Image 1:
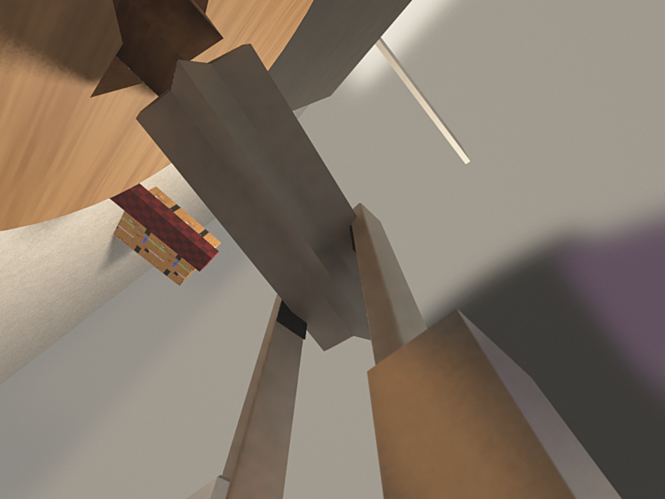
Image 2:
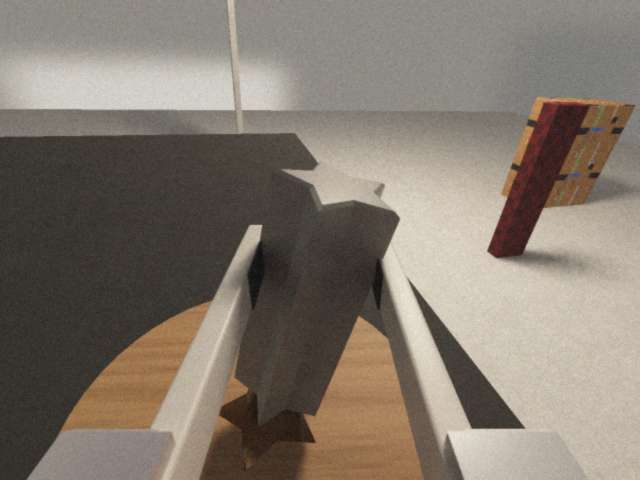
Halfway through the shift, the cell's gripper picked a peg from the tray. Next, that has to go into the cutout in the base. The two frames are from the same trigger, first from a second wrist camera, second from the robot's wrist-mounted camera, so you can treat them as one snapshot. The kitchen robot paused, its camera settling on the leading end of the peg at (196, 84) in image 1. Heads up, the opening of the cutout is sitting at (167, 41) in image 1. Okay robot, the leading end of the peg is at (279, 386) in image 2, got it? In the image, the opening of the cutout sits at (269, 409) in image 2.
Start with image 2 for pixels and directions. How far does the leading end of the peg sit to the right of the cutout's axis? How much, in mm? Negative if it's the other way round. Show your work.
Tip at (279, 386), cutout at (269, 409)
Gap along the axis ≈ 10.0 mm
Pushed straight in, it lands at (279, 398)
Its miss has a component of 10.9 px right
Scale that way ≈ 2.06 px/mm
Offset = 10.9 / 2.06 = 5.3 mm
Answer: 5.3

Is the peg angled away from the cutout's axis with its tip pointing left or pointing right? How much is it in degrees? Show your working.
Tip at (279, 386)
50 mm back along its center line: (301, 312)
If it were straight, that would be at (277, 310)
The difference has a component of 24.4 px right
At about 2.47 px/mm, that's 24.4 / 2.47 = 9.9 mm
Its tail end leans asin(9.9 / 50) = 11° that way, so its tip points left
Answer: left, 11°

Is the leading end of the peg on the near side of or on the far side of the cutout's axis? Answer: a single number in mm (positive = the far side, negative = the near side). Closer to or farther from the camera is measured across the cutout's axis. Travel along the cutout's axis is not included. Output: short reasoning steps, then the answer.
Image 2: tip at (279, 386), cutout at (269, 409)
Image 1: tip at (196, 84), cutout at (167, 41)
Let g be the gap along the axis, d the offset away from image 2's camera, and s the offset to the right in image 2
s ≈ 5.3 mm
In image 2 it looks 9.3 mm out along the axis: 0.51 g + 0.86 d - 0.03 s = 9.3
In image 1 it looks 12.0 mm out along the axis: 0.87 g + 0.45 d + 0.19 s = 12.0
Solving: g = 10.0 mm, d = 5.1 mm
Answer: 5.1

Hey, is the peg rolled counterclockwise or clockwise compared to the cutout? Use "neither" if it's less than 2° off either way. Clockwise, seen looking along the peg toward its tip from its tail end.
clockwise
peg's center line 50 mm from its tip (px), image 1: (285, 210)
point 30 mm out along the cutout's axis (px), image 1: (245, 121)
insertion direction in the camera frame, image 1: [-0.69, -0.68, -0.25]
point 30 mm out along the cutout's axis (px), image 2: (267, 370)
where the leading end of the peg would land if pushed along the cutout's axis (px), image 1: (171, 58)
